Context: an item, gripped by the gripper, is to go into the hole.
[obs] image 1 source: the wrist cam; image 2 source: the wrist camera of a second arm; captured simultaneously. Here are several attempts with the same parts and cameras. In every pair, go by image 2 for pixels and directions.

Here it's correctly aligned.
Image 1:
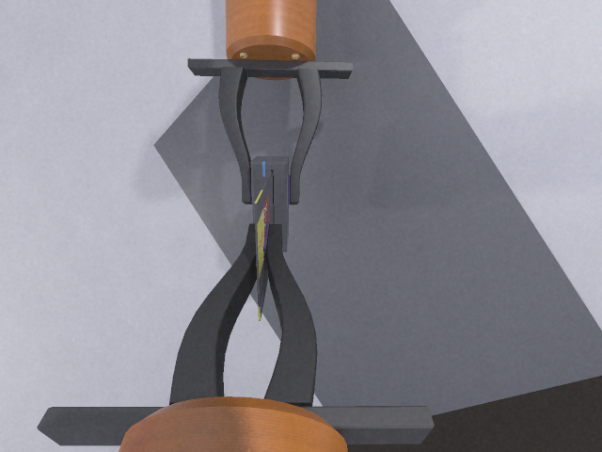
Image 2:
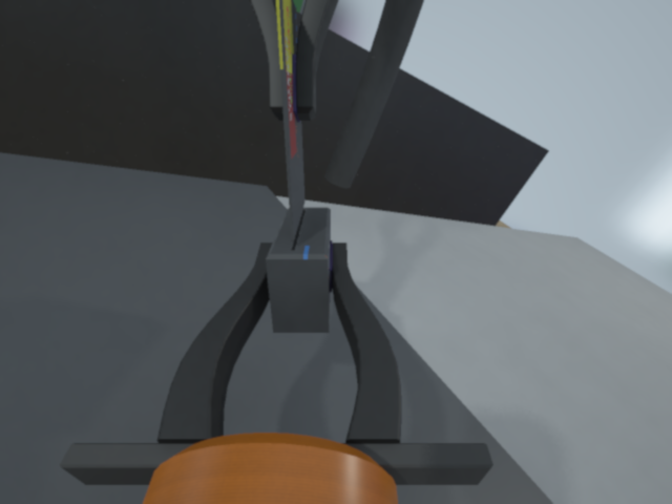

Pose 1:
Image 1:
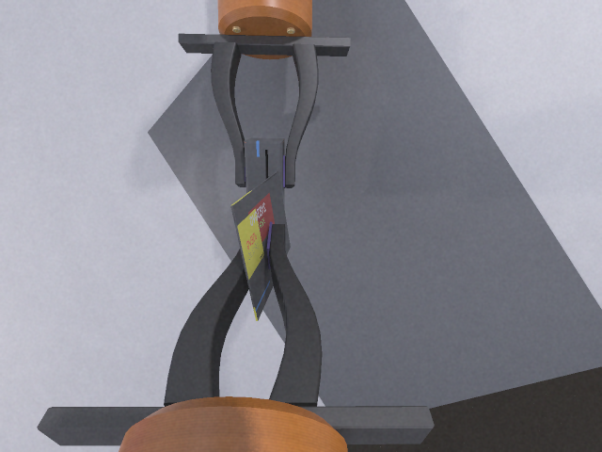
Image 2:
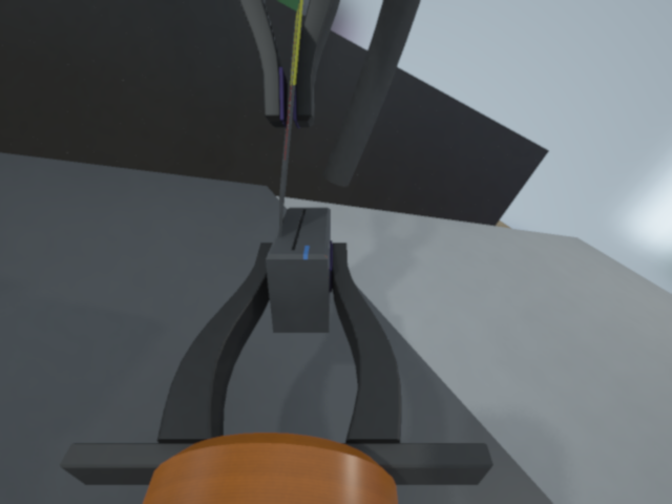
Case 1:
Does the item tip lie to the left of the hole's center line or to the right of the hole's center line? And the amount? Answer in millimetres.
left, 9.2 mm
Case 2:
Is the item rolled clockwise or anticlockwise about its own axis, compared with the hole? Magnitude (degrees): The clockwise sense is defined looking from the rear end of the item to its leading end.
anticlockwise, 9°
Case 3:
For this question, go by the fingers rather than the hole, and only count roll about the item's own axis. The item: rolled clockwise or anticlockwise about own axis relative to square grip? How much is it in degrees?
anticlockwise, 9°
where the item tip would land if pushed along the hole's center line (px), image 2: [280, 218]
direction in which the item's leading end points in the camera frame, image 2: [-0.16, 0.89, 0.42]
